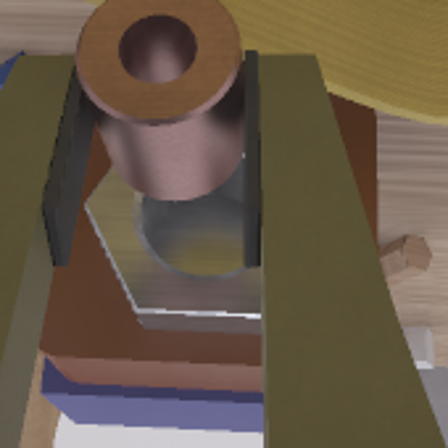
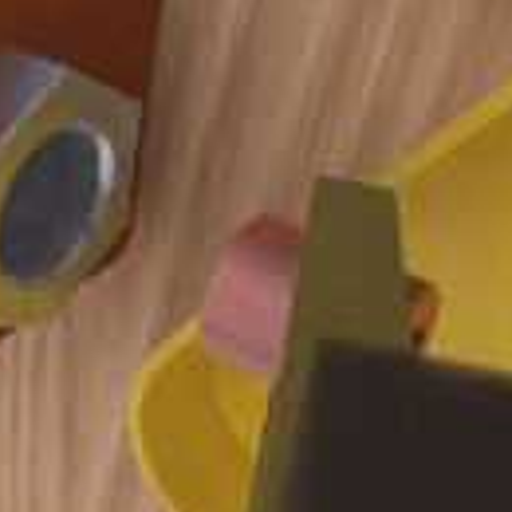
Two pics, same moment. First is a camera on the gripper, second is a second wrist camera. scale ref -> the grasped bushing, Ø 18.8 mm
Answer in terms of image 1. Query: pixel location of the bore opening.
(207, 208)
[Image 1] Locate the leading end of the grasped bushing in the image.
(176, 136)
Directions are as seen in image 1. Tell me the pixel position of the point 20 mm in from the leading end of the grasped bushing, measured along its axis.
(160, 60)
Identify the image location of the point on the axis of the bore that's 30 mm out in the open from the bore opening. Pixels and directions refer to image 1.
(201, 129)
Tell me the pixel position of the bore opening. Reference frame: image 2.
(56, 208)
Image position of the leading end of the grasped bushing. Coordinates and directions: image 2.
(241, 284)
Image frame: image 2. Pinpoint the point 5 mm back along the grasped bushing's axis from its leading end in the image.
(276, 300)
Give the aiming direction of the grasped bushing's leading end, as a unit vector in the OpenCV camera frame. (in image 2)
[-0.88, -0.42, 0.21]
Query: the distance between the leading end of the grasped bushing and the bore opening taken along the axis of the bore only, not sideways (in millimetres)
32 mm
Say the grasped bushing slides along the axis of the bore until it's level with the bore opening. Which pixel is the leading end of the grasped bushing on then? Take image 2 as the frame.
(48, 193)
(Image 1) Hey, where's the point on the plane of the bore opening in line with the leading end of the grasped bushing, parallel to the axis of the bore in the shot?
(187, 218)
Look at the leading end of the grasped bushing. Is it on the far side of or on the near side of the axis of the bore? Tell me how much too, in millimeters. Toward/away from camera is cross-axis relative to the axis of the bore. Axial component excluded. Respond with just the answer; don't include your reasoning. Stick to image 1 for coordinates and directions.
Near side, 1 mm
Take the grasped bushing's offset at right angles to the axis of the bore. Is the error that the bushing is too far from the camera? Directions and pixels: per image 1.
No
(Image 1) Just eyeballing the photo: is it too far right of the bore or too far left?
It's too far left.
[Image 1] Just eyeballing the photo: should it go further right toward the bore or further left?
It should go further right.
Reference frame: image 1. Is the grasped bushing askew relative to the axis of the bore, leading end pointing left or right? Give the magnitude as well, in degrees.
Right, 2°
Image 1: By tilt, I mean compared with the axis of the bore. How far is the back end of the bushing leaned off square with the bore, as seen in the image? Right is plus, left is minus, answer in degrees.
-2°
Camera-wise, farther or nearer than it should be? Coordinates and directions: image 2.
Nearer
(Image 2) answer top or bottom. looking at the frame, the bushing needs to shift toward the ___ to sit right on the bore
bottom
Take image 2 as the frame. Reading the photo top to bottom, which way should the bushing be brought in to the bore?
Toward the bottom
